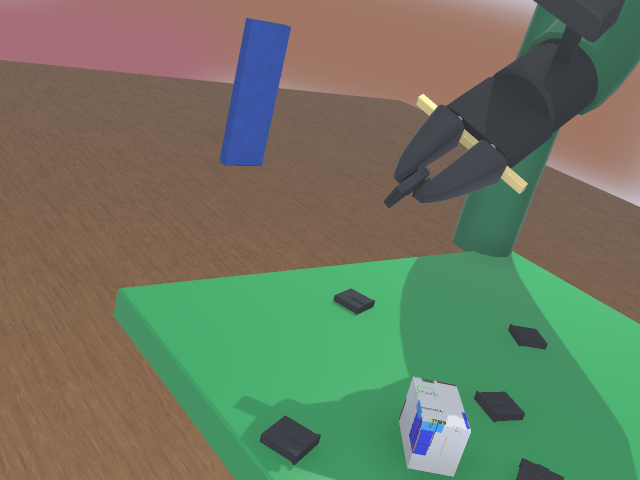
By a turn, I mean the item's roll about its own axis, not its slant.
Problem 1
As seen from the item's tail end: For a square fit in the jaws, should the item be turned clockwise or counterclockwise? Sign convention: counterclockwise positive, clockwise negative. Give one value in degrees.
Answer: -14
